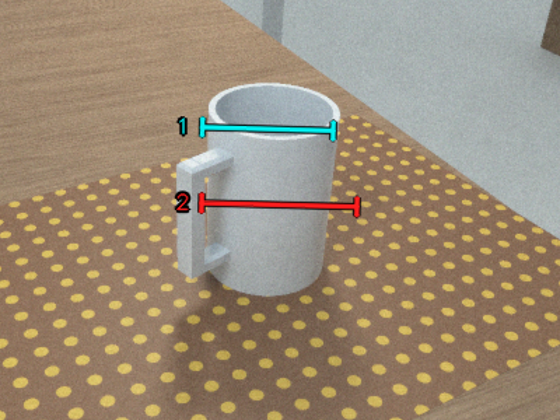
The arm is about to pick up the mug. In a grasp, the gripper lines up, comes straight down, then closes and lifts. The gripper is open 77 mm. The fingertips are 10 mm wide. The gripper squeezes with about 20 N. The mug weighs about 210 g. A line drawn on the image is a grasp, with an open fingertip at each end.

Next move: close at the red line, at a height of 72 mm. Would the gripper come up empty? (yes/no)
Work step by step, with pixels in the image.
Open fingertips: [201, 202] and [356, 206]
Way in: a finger hits the mug at [194, 173].
Answer: yes
